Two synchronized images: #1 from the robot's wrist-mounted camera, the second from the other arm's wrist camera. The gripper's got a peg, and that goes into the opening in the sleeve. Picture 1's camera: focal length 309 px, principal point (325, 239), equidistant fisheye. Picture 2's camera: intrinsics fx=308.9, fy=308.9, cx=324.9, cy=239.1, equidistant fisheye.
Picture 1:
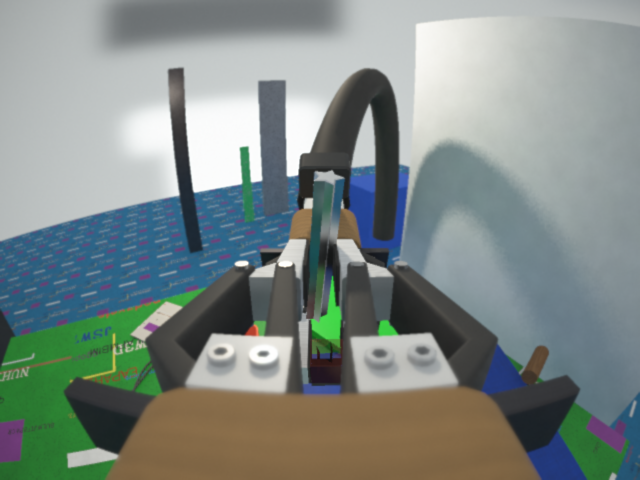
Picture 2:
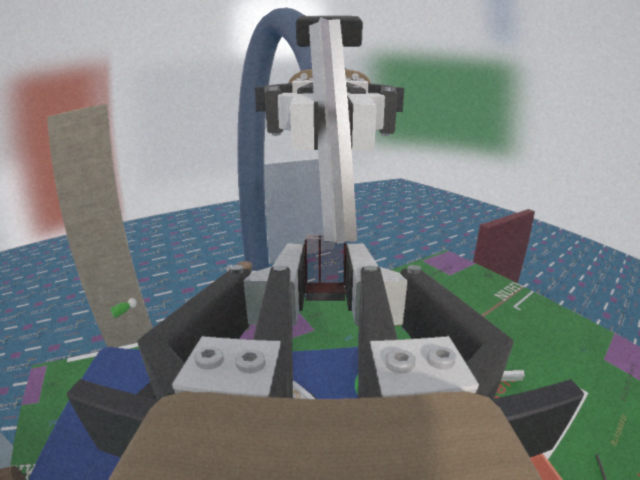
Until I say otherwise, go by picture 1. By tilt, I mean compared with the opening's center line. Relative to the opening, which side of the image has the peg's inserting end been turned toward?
Left
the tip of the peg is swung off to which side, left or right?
left
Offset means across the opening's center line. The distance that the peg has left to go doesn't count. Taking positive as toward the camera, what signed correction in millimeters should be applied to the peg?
+23.2 mm
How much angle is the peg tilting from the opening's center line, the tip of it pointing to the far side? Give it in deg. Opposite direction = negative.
-1.9
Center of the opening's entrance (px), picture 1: (327, 352)
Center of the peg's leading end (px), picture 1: (315, 314)
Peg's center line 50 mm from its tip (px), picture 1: (321, 245)
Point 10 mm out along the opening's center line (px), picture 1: (327, 342)
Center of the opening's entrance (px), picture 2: (325, 236)
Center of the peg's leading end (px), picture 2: (341, 240)
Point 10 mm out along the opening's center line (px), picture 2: (325, 213)
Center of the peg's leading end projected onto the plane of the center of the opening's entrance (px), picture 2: (341, 244)
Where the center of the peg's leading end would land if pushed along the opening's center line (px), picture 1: (315, 315)
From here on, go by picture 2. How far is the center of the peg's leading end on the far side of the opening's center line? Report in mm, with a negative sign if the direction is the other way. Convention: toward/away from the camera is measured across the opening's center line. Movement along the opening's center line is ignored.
-23.0
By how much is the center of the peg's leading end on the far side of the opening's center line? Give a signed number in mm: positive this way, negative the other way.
-23.0
